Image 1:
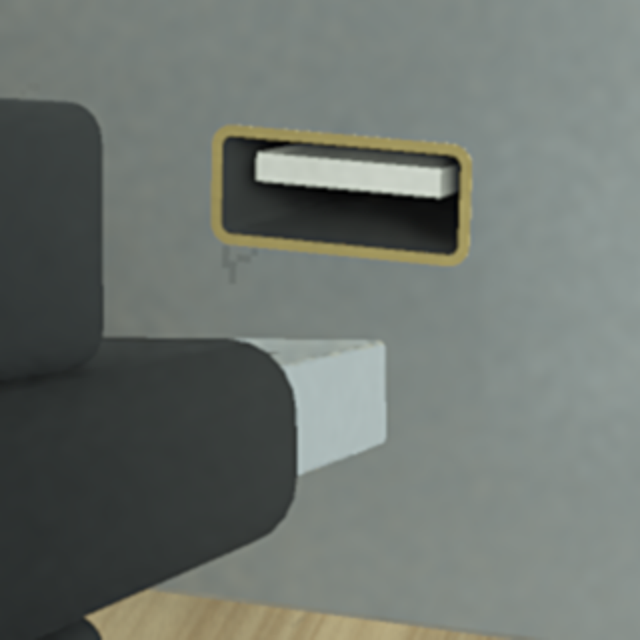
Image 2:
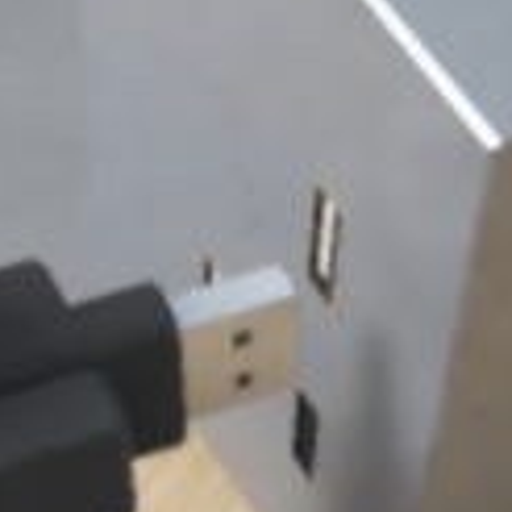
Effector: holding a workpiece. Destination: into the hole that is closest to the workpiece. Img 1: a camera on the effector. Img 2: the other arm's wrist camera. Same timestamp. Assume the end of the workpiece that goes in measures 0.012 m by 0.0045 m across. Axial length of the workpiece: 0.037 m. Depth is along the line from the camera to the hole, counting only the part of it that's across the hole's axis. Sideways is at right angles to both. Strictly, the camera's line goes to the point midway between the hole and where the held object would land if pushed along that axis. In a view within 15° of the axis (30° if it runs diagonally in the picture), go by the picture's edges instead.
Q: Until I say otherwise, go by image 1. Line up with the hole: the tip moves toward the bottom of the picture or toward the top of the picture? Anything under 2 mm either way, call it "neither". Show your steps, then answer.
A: Tip at (261, 389), hole at (339, 195)
Gap along the axis ≈ 8.3 mm
Pushed straight in, it lands at (348, 346)
Its miss has a component of 144.3 px toward the bottom of the picture
Scale that way ≈ 20.4 px/mm
Offset = 144.3 / 20.4 = 7.1 mm
=> up
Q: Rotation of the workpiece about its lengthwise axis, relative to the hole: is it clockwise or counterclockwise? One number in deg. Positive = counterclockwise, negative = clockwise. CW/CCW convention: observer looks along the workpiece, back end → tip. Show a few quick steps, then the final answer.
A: Across its tip, its midline runs from (260, 338) to (261, 440)
Matched to the hole, that would run from (265, 338) to (257, 439)
So it's rolled about 5° counterclockwise
=> +5
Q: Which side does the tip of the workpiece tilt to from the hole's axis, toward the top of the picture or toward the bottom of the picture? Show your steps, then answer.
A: Tip at (261, 389)
10 mm back along its center line: (120, 426)
If it were straight, that would be at (123, 456)
The difference has a component of 29.0 px toward the top of the picture
At about 26.28 px/mm, that's 29.0 / 26.28 = 1.1 mm
Its back end leans asin(1.1 / 10) = 6° that way, so its tip points toward the bottom of the picture
=> down
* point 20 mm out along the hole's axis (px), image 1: (79, 269)
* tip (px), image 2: (288, 326)
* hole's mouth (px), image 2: (323, 248)
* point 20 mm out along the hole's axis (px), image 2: (143, 321)
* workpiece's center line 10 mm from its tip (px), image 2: (191, 357)
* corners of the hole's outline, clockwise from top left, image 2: (315, 182), (342, 217), (331, 309), (307, 276)
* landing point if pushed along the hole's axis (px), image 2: (363, 295)
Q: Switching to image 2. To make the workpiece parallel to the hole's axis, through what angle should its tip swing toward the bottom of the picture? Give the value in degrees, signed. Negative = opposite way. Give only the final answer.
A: -4
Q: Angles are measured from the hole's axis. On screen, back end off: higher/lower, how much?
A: Higher, 4°
